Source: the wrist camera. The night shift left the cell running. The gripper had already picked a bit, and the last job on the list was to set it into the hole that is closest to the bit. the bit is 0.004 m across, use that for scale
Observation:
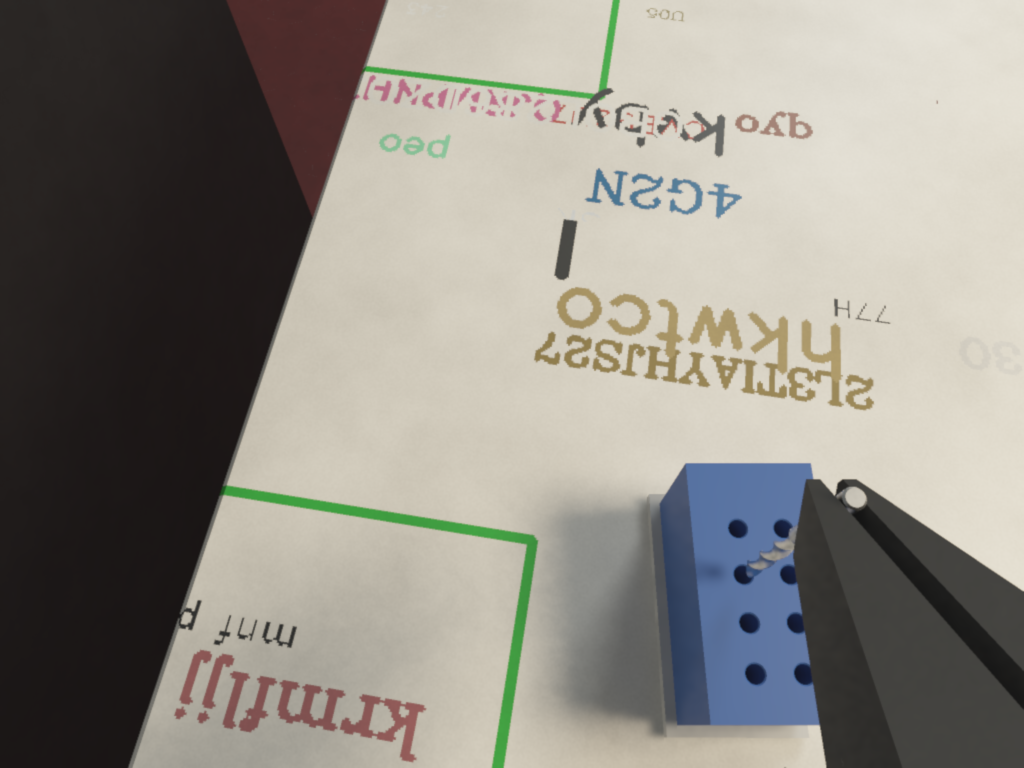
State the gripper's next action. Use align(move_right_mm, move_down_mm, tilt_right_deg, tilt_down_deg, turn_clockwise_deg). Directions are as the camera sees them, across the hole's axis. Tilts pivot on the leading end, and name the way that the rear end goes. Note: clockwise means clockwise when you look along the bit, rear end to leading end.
align(0.1, 0.1, 0, 0, 0)
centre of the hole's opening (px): [743, 574]
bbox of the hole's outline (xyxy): [733, 565, 752, 584]
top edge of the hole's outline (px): [742, 565]
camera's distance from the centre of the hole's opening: 20.0 cm
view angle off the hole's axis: 19 deg
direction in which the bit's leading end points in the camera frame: [0.00, 0.42, 0.91]
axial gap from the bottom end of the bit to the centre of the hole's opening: 7 mm
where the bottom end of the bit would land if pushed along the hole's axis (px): [742, 574]
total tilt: 0 deg
